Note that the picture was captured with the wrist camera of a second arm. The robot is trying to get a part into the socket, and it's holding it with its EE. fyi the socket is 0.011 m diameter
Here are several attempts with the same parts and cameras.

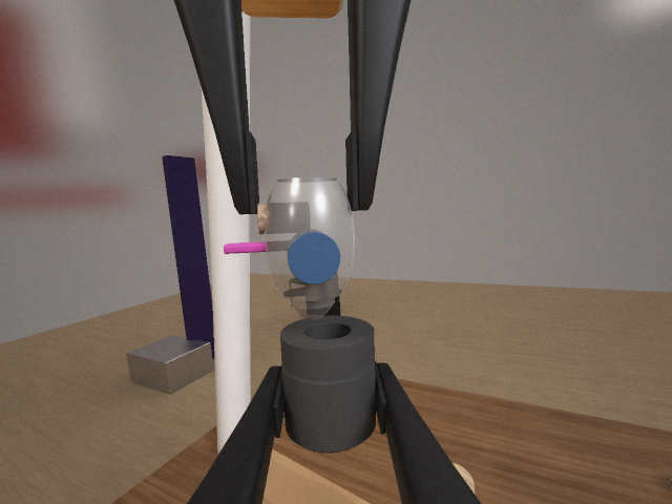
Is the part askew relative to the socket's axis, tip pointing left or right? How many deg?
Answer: 0 degrees

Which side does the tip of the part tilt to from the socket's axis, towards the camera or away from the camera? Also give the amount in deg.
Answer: 0 degrees

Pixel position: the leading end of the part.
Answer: (313, 316)

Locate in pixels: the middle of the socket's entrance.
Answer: (327, 330)

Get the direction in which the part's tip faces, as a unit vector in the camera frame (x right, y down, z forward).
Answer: [0.03, 0.99, 0.13]

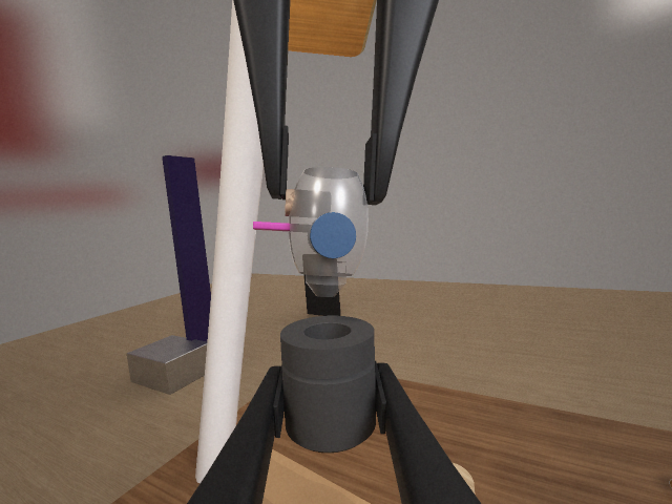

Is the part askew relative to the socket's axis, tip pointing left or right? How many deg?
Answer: Left, 5 degrees

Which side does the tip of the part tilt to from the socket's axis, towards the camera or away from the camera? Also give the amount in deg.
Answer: Towards, 6 degrees

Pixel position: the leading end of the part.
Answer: (325, 295)

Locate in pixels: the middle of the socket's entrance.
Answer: (327, 330)

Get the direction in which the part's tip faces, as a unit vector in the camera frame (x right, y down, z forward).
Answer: [-0.05, 1.00, 0.01]

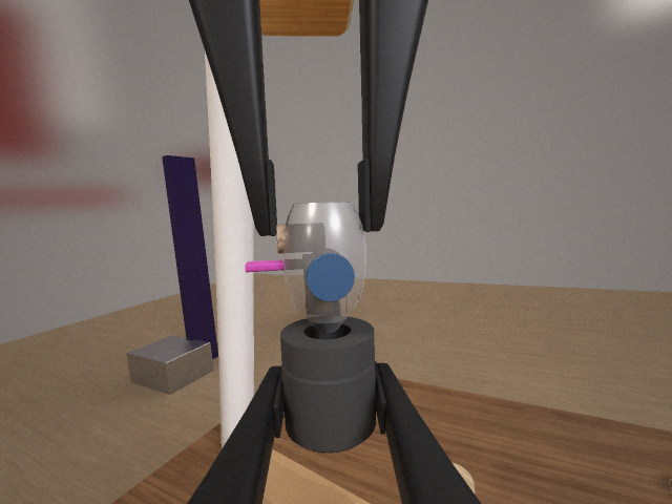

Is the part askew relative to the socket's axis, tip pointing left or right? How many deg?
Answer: 0 degrees

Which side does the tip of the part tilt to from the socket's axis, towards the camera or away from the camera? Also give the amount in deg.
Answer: 0 degrees

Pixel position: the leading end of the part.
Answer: (327, 329)

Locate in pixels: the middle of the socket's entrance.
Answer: (327, 330)

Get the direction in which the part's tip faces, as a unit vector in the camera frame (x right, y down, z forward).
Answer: [0.03, 0.99, 0.13]
